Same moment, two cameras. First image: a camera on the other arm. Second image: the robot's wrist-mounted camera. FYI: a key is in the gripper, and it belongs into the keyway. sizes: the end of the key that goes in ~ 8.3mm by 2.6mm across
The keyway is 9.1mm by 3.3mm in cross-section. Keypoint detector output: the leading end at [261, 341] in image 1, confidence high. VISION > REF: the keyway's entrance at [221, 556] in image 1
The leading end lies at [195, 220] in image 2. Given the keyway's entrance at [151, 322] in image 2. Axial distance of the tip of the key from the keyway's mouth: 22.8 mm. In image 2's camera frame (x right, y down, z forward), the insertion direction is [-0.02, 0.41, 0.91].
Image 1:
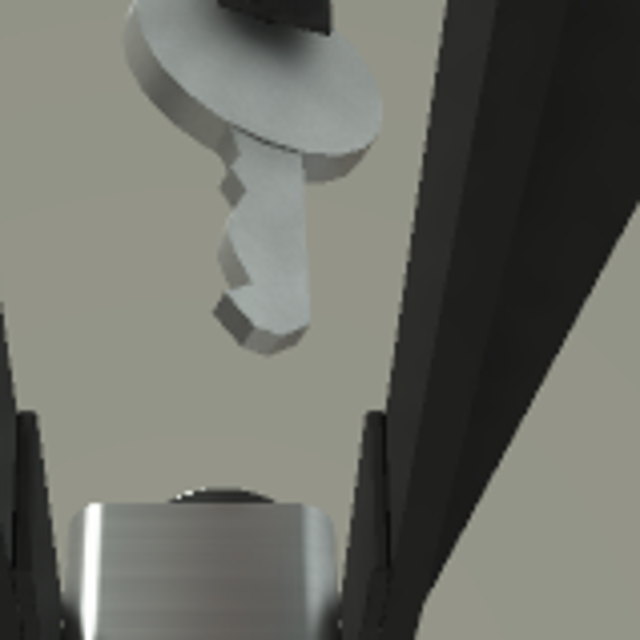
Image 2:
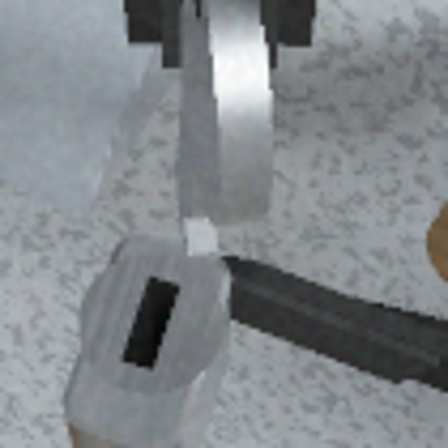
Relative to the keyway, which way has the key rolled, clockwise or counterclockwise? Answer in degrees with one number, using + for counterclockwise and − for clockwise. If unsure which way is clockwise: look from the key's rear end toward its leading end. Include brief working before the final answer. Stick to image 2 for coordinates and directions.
Across its leading end, its midline runs from [180, 222] to [209, 218]
Matched to the keyway, that would run from [181, 216] to [208, 224]
So it's rolled about 25° counterclockwise
=> 25
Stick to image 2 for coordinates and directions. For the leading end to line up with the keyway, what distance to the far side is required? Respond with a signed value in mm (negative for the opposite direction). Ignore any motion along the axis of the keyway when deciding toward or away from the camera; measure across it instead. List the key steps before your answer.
Image 2: leading end at [195, 220], keyway at [151, 322]
Image 1: leading end at [261, 341], keyway at [221, 556]
Let g be the gap along the axis, d the offset away from image 2's camera, and s the offset to the right in image 2
s ≈ 4.5 mm
In image 2 it looks 8.7 mm out along the axis: 0.3 g + 0.95 d - 0.03 s = 8.7
In image 1 it looks 18.3 mm out along the axis: 0.69 g - 0.26 d + 0.68 s = 18.3
Solving: g = 22.9 mm, d = 2.1 mm
=> -2.1
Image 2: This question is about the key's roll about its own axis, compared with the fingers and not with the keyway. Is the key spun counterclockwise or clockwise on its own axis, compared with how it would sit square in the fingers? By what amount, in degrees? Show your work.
Across its leading end, its midline runs from [180, 222] to [209, 218]
Square in the fingers, that would run from [180, 220] to [209, 220]
So it's rolled about 9° counterclockwise
=> 9° counterclockwise
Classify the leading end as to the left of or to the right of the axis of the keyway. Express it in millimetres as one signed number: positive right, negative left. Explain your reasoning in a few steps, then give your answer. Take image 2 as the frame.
Leading end at [195, 220], keyway at [151, 322]
Gap along the axis ≈ 22.8 mm
Pushed straight in, it lands at [196, 299]
Its miss has a component of 46.2 px right
Scale that way ≈ 10.17 px/mm
Offset = 46.2 / 10.17 = 4.5 mm
=> 4.5
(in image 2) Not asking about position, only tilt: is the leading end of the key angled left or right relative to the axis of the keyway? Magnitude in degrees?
3° left
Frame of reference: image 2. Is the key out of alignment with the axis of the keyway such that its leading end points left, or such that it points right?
left
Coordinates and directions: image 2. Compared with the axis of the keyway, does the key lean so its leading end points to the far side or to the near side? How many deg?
1° to the far side
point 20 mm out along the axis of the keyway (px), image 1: [219, 394]
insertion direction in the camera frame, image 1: [0.00, 0.76, -0.65]
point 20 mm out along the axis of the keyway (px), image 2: [145, 256]
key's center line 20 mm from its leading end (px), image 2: [204, 139]
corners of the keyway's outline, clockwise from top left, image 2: [148, 275], [181, 285], [153, 370], [120, 361]
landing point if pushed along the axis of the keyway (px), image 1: [267, 523]
